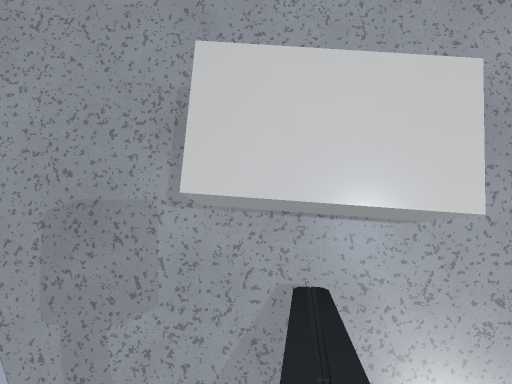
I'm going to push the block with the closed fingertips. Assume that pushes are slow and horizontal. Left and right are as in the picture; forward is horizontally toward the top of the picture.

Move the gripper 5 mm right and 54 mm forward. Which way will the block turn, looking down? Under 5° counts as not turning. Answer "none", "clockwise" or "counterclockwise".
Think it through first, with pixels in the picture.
The push goes from [309, 291] to [319, 159].
In the picture, it goes mostly up.
The center of mass is at [322, 141]. Projected to the push's height, it's at [319, 147].
The push's line passes through the center of mass.
Pushing up, through the center of mass, slides it with almost no turn.
Answer: none
